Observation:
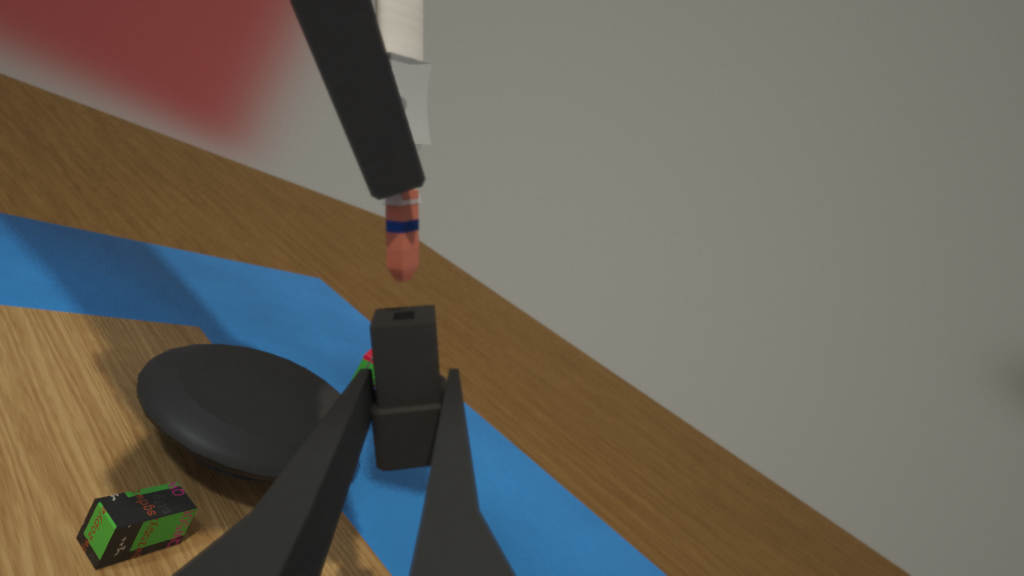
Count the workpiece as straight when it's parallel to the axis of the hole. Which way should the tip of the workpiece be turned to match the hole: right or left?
Right
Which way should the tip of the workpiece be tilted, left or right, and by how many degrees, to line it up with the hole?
Right, 4 degrees
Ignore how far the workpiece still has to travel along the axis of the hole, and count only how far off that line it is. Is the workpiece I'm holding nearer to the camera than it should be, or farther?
It's farther than it should be.
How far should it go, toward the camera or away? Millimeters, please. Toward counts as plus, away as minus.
+1.6 mm
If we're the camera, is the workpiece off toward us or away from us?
away from us
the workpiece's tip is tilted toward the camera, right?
no
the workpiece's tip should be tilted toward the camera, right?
yes
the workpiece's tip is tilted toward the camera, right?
no
